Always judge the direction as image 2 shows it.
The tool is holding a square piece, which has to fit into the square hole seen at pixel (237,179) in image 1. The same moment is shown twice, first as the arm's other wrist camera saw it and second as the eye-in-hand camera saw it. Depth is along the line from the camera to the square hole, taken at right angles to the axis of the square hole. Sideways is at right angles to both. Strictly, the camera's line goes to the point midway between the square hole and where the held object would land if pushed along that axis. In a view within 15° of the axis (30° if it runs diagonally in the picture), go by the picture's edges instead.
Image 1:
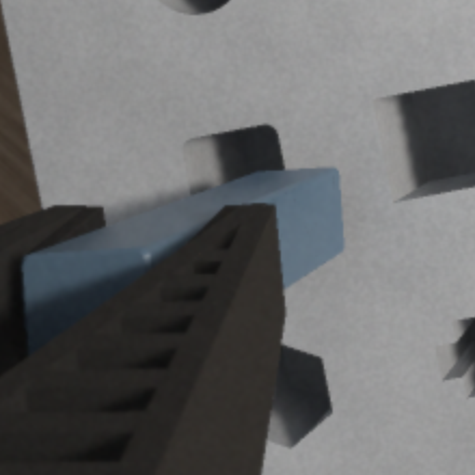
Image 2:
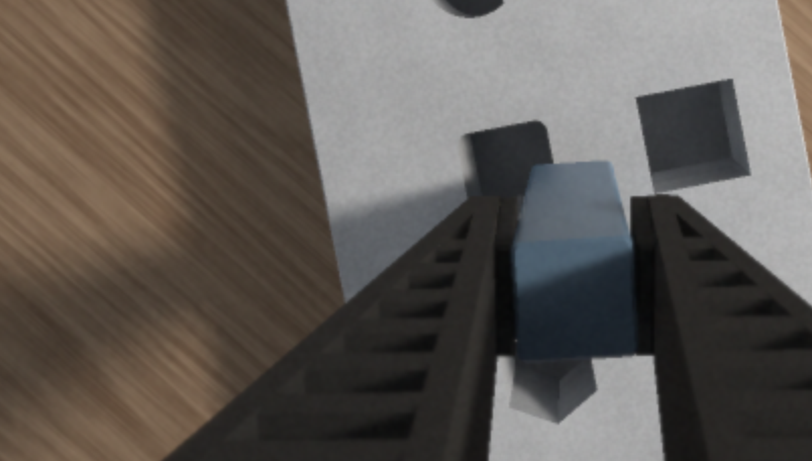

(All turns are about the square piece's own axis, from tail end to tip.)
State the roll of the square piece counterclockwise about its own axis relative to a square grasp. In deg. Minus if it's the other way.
3.3
